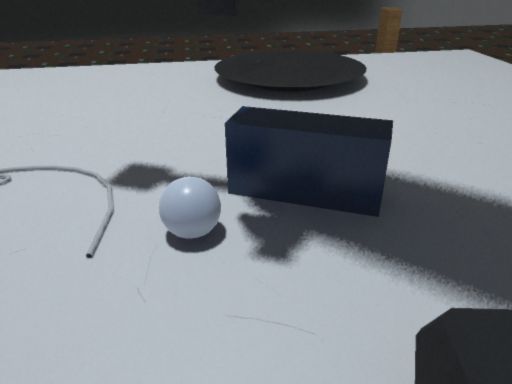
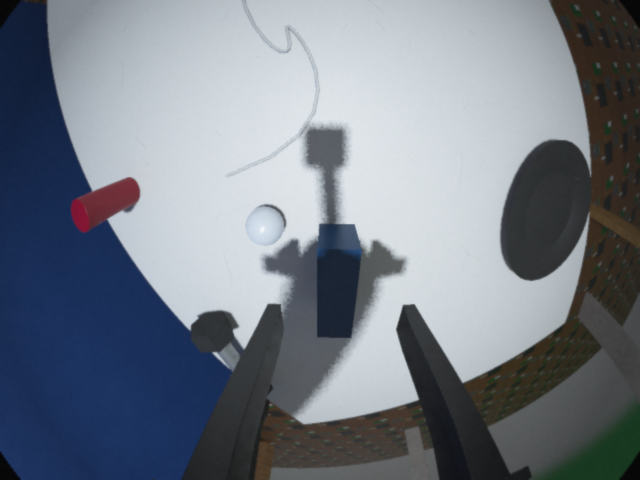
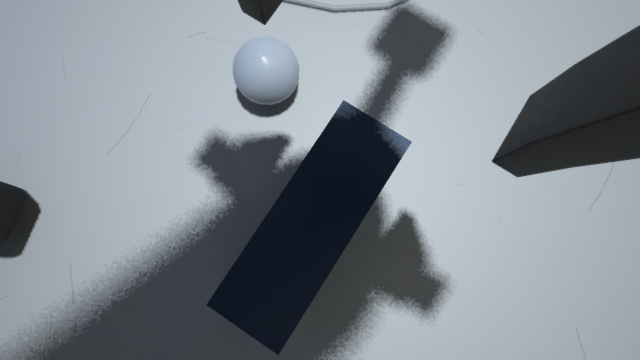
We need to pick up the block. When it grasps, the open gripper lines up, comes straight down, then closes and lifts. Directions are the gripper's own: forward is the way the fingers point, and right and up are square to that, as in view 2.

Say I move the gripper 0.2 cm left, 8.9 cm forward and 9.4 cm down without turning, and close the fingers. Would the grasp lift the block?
Yes.
